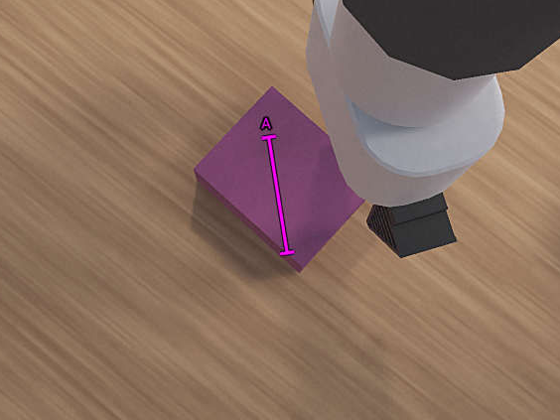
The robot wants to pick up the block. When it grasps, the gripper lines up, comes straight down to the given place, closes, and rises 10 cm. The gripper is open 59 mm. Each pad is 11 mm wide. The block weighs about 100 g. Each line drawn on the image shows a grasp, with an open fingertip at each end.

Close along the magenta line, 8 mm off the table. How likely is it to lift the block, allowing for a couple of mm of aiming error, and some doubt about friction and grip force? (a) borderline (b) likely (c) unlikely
c
